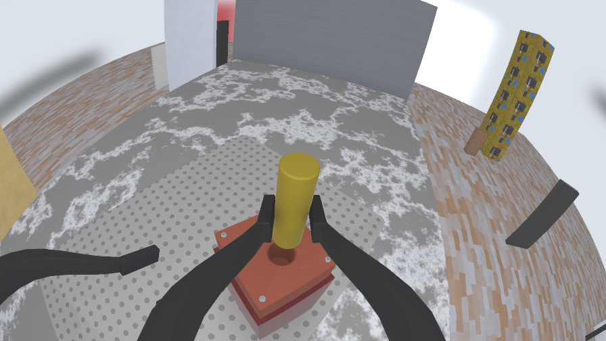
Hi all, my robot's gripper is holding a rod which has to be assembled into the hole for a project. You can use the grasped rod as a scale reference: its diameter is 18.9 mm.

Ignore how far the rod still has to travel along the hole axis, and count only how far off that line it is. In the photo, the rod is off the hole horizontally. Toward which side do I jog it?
The left side
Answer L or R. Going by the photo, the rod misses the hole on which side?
R
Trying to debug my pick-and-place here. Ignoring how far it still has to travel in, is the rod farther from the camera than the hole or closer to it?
Farther
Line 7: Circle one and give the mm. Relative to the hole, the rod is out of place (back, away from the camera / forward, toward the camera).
Back, away from the camera, 3.0 mm
